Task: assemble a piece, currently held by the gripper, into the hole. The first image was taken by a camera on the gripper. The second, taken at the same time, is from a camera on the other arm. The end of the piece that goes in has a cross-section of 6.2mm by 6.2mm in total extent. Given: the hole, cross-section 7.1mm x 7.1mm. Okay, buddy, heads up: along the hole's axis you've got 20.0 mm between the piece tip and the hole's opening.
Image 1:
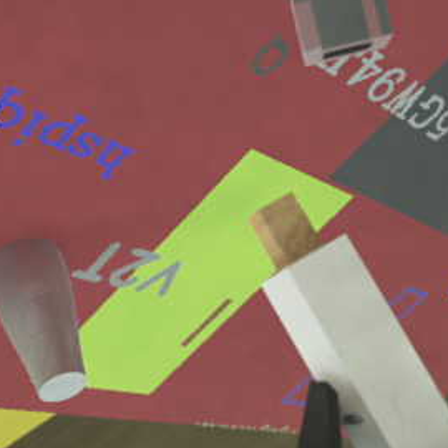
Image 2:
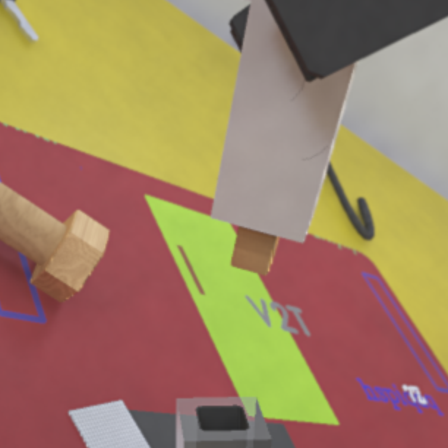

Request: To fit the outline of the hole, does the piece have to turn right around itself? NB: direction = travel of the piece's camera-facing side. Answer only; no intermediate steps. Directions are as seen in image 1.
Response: no
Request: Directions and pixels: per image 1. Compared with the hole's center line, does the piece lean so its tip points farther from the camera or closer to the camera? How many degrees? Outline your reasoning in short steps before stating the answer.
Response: If it were straight, the piece would be seen about 91° from end-on
It's seen about 85° from end-on
Its back end leans 91 - 85 = 6° closer to the camera, so its tip points farther from the camera
Answer: farther, 6°
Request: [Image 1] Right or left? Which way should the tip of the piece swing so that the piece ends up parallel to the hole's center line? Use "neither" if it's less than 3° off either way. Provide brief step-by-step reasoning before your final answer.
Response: Tip at [269, 205]
30 mm back along its center line: [376, 388]
If it were straight, that would be at [317, 407]
The difference has a component of 62.3 px right
At about 7.01 px/mm, that's 62.3 / 7.01 = 8.9 mm
Its back end leans asin(8.9 / 30) = 17° that way, so its tip points left
Answer: right
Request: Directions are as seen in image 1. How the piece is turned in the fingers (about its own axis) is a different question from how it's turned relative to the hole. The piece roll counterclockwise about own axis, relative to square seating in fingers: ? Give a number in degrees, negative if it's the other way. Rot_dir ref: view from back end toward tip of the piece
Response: -19
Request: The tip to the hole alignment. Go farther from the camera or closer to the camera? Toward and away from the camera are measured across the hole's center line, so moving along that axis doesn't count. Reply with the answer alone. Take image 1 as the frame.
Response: farther
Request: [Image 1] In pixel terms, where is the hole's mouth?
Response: [347, 51]
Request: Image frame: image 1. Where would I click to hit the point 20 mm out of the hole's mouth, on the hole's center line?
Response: [377, 179]
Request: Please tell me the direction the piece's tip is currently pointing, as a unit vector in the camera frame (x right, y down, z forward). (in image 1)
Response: [-0.50, -0.86, 0.10]
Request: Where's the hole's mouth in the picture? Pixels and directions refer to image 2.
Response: [221, 417]
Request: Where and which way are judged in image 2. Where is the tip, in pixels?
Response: [252, 261]
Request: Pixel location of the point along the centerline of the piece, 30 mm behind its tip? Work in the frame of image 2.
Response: [293, 87]
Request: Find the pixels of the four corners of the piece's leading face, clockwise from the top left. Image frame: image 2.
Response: [238, 246], [274, 256], [266, 276], [229, 266]
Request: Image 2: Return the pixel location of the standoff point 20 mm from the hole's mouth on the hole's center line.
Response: [226, 299]
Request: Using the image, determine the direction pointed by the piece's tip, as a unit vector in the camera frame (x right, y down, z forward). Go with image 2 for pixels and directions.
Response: [-0.08, 0.75, 0.65]
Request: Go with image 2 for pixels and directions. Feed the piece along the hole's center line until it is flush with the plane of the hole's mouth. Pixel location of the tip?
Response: [246, 368]
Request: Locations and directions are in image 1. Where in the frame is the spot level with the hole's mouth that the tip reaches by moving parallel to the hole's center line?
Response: [237, 70]
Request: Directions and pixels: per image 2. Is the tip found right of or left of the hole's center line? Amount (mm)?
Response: right, 3.6 mm
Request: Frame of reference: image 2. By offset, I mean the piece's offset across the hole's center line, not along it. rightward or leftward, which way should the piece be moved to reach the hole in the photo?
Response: leftward
